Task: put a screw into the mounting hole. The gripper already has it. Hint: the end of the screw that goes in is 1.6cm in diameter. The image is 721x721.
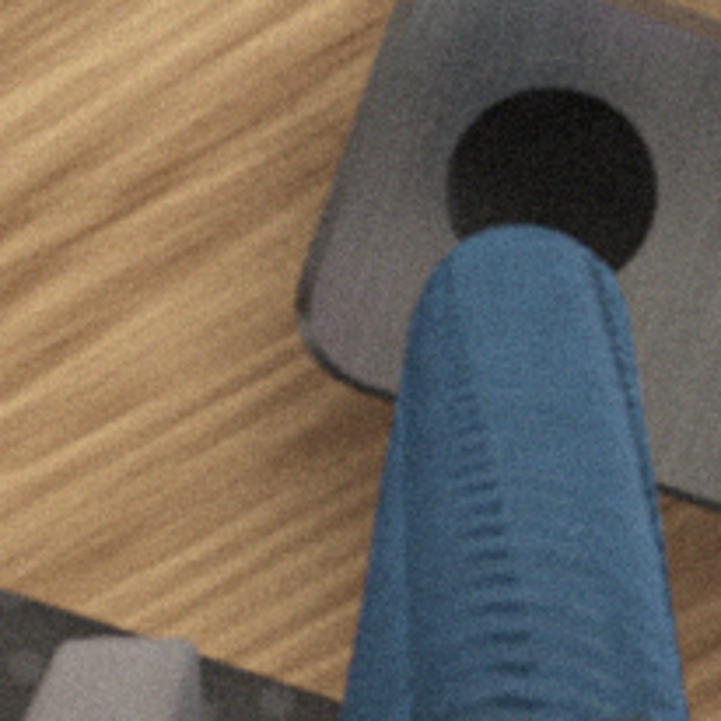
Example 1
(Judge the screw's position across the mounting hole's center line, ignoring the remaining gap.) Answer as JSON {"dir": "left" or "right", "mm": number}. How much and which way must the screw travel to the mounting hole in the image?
{"dir": "right", "mm": 2.6}

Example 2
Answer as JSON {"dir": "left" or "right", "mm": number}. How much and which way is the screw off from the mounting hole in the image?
{"dir": "left", "mm": 2.6}

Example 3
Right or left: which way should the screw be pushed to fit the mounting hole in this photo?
It should be pushed to the right.

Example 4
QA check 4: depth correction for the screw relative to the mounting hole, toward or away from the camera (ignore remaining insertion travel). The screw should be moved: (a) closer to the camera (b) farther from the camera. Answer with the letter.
a
